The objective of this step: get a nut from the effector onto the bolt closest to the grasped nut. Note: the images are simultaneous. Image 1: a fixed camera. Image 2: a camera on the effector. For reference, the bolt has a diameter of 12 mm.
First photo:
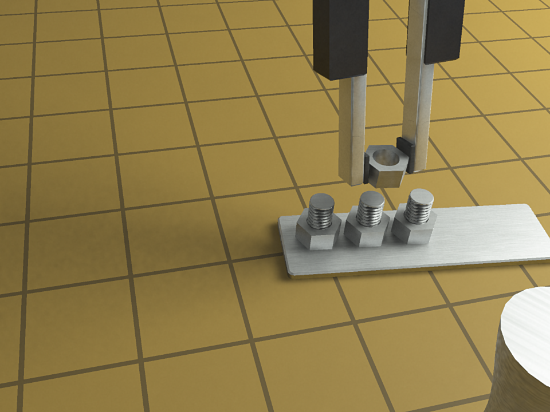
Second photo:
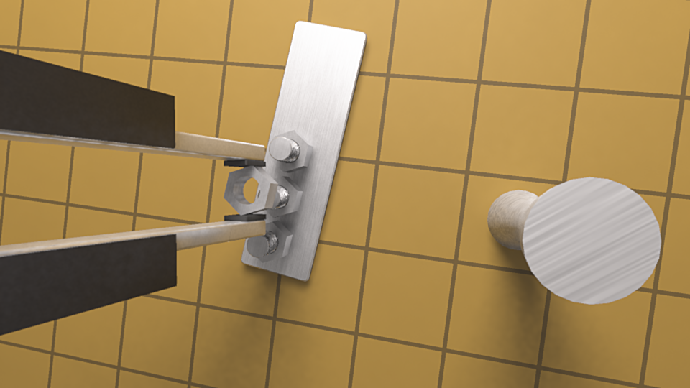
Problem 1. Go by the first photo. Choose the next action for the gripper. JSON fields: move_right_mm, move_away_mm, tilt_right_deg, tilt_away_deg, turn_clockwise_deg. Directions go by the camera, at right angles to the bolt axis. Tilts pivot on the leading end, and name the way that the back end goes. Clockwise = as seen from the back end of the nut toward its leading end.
{"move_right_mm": -1.9, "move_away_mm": -3.1, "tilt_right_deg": -1, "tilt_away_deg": -1, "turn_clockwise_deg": 0}

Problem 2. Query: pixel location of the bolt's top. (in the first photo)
(372, 198)

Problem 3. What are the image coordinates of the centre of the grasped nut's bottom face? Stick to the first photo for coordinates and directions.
(381, 175)

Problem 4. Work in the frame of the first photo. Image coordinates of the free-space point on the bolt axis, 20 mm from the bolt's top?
(379, 165)

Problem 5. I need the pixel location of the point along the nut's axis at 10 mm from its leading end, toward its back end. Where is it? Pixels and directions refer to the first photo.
(385, 157)

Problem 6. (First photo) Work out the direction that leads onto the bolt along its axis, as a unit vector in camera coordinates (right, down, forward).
[-0.06, 0.74, 0.67]

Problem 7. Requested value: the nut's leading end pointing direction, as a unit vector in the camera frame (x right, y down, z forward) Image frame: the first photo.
[-0.08, 0.74, 0.66]

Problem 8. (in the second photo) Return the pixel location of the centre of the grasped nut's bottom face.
(255, 190)

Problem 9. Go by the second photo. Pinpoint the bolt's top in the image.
(268, 197)

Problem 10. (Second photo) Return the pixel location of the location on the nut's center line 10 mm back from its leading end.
(246, 190)

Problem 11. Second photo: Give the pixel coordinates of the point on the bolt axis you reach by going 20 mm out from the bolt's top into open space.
(252, 198)

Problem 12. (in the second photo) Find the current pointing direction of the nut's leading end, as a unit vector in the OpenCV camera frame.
[0.17, 0.01, 0.99]

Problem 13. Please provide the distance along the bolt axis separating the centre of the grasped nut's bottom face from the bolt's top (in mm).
12.3 mm

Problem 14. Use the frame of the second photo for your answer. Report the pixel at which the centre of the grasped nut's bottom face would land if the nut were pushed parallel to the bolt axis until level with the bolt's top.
(265, 190)

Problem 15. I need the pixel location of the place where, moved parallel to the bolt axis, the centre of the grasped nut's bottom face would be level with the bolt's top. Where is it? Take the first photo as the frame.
(377, 195)
